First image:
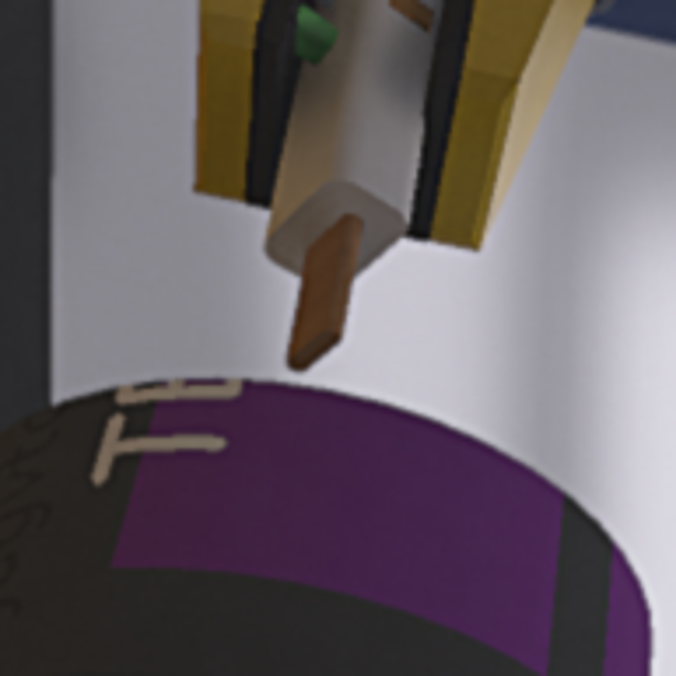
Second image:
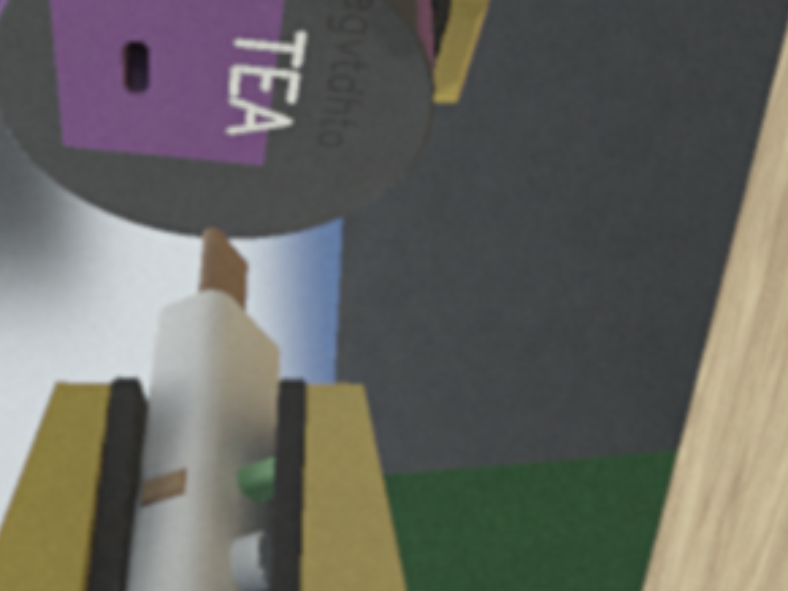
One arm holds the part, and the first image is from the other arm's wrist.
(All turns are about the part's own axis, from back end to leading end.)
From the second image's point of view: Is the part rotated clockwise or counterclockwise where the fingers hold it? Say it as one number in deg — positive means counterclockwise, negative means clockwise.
29
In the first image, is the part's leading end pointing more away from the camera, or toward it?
Toward
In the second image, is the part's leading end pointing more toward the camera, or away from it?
Away
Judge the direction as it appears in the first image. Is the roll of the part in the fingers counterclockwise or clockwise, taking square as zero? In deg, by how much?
29 degrees clockwise
